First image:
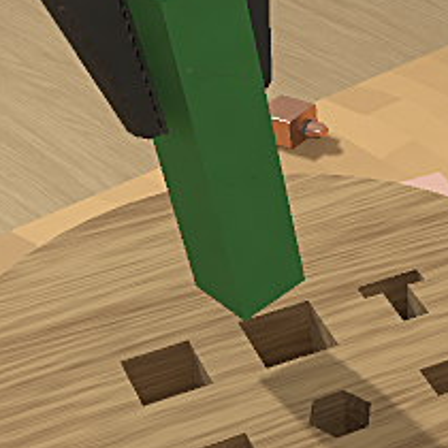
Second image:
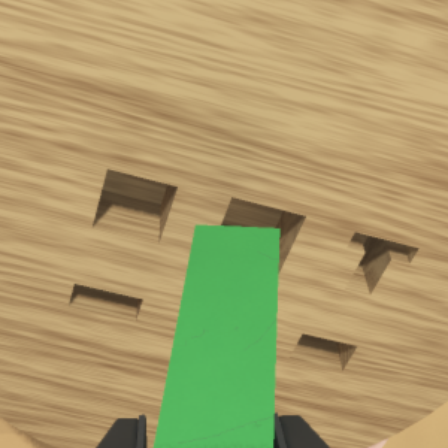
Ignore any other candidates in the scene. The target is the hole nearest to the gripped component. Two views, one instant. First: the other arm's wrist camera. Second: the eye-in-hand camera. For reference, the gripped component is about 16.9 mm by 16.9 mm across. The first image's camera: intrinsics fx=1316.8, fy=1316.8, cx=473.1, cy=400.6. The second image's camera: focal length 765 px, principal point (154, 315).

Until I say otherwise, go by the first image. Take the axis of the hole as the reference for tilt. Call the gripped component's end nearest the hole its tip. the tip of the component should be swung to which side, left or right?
left

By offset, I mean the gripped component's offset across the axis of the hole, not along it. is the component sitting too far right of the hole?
no

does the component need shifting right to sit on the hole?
yes

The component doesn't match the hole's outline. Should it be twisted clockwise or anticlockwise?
clockwise

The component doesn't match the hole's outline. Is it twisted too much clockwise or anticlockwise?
anticlockwise

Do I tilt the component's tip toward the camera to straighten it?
Yes.

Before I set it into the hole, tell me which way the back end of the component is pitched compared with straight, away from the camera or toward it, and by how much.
Toward the camera by 2°

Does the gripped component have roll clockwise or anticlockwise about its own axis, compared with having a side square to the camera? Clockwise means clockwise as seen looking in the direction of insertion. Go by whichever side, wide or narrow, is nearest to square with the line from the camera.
Anticlockwise
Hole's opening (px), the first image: (287, 333)
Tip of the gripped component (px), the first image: (250, 284)
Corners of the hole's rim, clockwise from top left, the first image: (237, 322), (308, 300), (338, 345), (266, 368)
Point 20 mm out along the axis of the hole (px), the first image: (281, 263)
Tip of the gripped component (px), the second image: (236, 260)
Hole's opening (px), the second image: (255, 238)
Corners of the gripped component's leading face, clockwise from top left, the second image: (195, 223), (279, 227), (274, 294), (195, 290)
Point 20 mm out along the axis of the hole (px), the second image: (262, 293)
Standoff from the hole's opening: 14.5 mm
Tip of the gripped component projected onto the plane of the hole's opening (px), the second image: (233, 221)
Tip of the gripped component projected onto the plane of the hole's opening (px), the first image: (256, 334)
